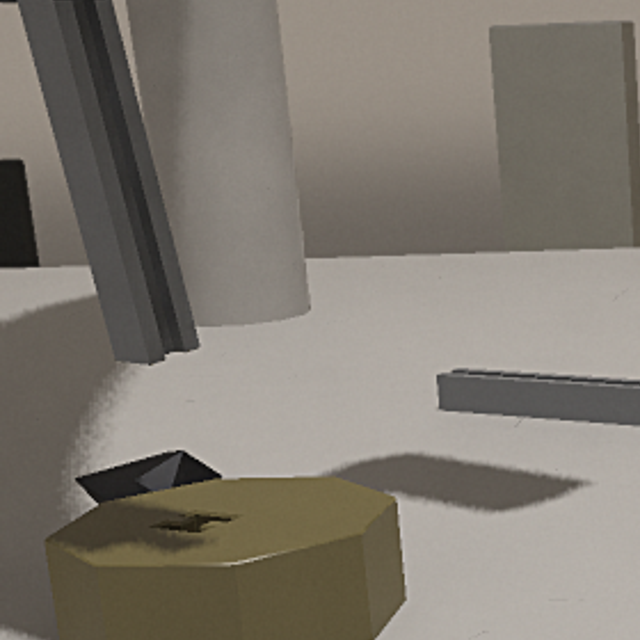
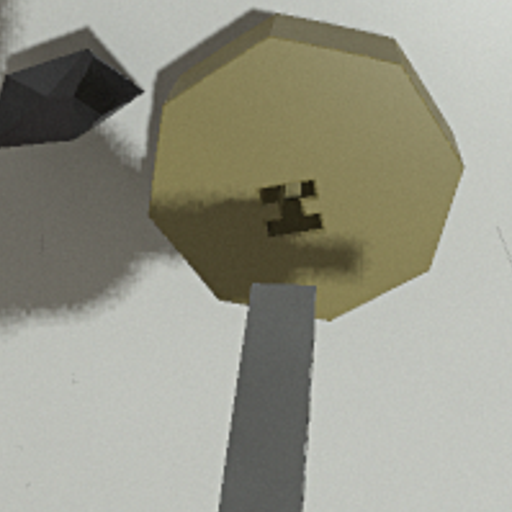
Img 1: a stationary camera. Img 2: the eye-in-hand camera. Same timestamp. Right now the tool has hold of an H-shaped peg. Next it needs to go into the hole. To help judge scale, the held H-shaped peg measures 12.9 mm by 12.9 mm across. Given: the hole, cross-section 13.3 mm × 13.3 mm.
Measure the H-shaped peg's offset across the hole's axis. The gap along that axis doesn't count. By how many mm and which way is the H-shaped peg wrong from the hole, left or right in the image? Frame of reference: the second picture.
1 mm right
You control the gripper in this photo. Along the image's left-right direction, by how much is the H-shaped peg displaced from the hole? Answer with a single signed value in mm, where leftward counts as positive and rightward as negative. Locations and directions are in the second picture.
-1 mm
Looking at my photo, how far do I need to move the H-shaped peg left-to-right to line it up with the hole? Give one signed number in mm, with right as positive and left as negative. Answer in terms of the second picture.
-1 mm
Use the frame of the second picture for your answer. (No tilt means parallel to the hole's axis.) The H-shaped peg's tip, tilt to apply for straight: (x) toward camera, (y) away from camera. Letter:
y
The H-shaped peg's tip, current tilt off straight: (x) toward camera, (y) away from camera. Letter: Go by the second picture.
x
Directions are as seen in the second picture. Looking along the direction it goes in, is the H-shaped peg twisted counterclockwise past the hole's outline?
No.
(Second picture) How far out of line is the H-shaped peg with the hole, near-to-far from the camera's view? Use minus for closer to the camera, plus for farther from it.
+4 mm
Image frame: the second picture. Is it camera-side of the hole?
No.
